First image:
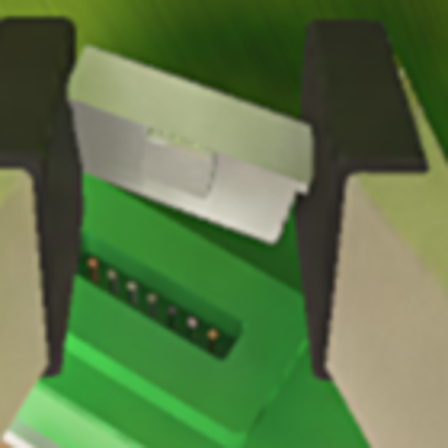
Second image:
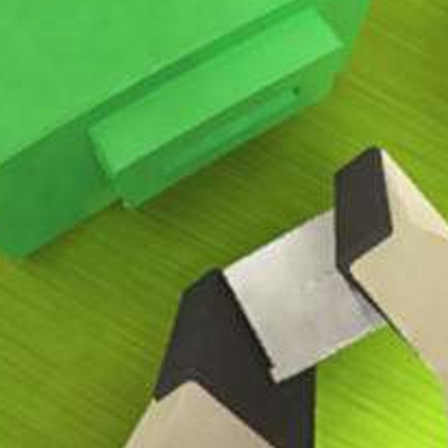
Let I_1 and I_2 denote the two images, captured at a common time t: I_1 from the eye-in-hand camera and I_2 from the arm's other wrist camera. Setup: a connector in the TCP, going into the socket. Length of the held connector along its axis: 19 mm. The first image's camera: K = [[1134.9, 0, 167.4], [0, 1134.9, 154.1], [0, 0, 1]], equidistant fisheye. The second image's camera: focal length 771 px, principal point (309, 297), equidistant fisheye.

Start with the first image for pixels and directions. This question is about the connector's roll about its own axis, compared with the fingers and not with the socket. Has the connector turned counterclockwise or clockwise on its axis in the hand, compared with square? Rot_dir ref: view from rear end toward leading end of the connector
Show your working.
Across its leading end, its midline runs from (84, 149) to (282, 222)
Square in the fingers, that would run from (76, 182) to (288, 189)
So it's rolled about 20° clockwise
=> clockwise
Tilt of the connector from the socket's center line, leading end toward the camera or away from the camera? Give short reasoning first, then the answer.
Leading end at (183, 185)
10 mm back along its center line: (188, 150)
If it were straight, that would be at (185, 142)
The difference has a component of 7.8 px toward the camera
At about 8.32 px/mm, that's 7.8 / 8.32 = 0.9 mm
Its rear end leans asin(0.9 / 10) = 5° that way, so its leading end points away from the camera
=> away
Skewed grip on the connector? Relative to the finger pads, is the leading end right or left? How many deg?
4 degrees left
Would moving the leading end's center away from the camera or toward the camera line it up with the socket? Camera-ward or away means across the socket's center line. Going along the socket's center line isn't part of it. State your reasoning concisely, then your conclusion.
The first image: leading end at (183, 185), socket at (151, 293)
The second image: leading end at (292, 234), socket at (231, 129)
Let g be the gap along the axis, d the offset away from the first image's camera, and s the offset to the right in the first image
s ≈ 3.3 mm
In the first image it looks 12.2 mm out along the axis: 0.37 g + 0.93 d - 0.03 s = 12.2
In the second image it looks 18.9 mm out along the axis: 0.96 g + 0.27 d + 0.09 s = 18.9
Solving: g = 17.6 mm, d = 6.2 mm
=> toward
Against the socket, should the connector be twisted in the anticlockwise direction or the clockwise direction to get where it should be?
clockwise
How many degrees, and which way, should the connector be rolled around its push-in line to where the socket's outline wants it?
12° clockwise.
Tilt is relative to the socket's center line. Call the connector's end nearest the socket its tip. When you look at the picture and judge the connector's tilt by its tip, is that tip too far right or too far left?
The tip is too far left.
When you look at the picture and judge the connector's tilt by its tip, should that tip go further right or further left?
The tip should go further right.
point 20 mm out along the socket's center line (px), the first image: (151, 225)
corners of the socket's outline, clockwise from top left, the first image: (83, 227), (248, 324), (223, 363), (57, 263)
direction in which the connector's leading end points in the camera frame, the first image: [-0.05, 0.39, 0.92]
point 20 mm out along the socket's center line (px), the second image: (303, 238)
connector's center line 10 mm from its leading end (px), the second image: (323, 290)
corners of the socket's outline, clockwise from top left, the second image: (159, 163), (301, 83), (297, 98), (162, 175)
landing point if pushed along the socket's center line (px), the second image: (232, 143)
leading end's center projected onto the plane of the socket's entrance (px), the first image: (179, 249)
